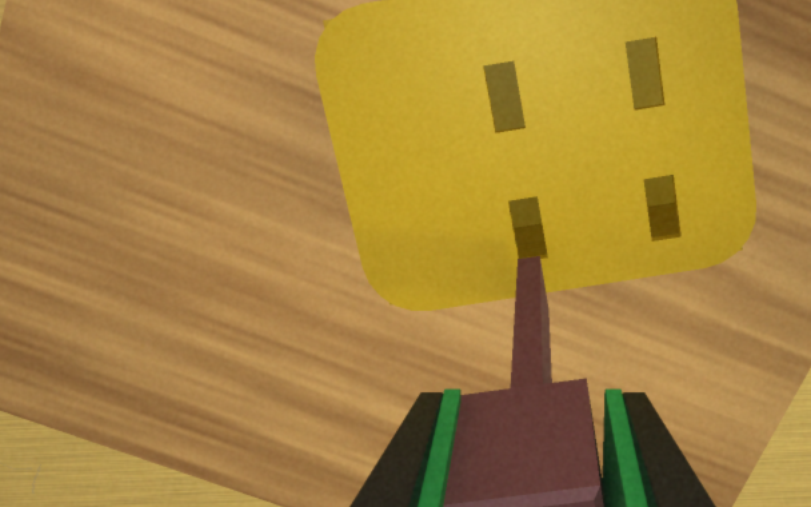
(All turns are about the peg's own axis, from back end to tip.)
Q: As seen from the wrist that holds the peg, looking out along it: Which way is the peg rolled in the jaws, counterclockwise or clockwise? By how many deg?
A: Counterclockwise, 8.9 degrees
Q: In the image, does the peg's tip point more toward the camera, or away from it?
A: Away
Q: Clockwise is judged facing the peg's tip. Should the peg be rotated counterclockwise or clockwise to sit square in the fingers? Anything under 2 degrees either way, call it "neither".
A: Counterclockwise
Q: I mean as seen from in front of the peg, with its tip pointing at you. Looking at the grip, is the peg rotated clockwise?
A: Yes
